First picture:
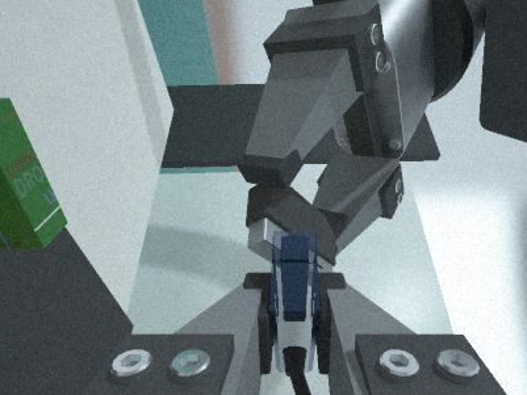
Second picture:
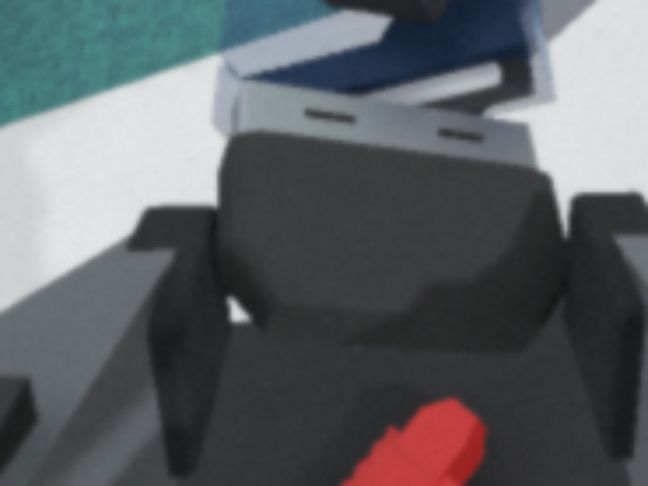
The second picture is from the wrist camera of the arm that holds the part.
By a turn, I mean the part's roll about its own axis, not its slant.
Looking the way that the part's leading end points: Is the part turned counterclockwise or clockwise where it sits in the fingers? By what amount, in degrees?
19° clockwise
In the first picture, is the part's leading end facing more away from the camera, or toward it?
Toward
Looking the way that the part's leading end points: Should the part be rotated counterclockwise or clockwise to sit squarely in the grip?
Counterclockwise
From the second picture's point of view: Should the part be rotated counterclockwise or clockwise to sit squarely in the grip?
Counterclockwise
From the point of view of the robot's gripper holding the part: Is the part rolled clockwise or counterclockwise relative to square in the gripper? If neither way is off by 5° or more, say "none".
Clockwise
